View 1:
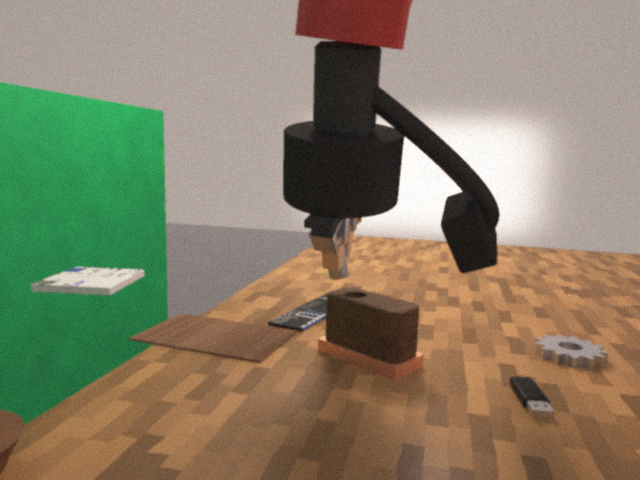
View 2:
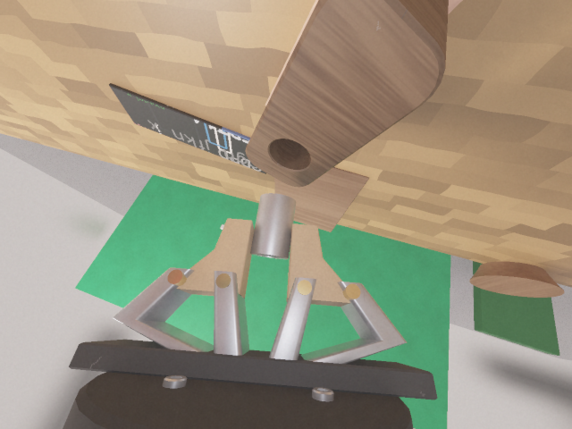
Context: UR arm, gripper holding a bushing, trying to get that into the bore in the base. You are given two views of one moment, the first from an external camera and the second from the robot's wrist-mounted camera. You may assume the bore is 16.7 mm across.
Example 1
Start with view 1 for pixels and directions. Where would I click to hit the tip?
(339, 275)
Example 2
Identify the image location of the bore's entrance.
(355, 294)
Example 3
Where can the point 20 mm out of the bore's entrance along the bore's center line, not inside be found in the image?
(356, 268)
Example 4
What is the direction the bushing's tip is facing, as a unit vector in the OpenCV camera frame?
[0.18, 0.95, 0.27]
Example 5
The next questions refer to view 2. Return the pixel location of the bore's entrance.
(289, 156)
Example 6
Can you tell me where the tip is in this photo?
(278, 199)
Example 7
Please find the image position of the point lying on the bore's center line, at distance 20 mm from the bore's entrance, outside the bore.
(271, 200)
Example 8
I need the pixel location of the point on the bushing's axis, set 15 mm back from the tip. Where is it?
(272, 235)
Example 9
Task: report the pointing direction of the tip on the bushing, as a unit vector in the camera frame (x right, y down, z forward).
[0.14, -0.96, 0.23]
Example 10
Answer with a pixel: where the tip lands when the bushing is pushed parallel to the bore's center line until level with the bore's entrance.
(287, 175)
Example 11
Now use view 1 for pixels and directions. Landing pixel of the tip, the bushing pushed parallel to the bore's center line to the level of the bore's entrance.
(338, 292)
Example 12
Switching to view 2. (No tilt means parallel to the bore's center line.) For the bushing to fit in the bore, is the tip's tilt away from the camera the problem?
No
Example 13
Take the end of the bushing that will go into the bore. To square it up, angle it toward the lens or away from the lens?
Away from the lens
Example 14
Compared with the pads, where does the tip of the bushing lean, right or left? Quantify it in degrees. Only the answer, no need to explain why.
right, 3°
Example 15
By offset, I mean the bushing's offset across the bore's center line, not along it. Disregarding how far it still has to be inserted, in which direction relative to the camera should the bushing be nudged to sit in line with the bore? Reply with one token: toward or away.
toward
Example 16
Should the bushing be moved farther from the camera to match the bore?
No
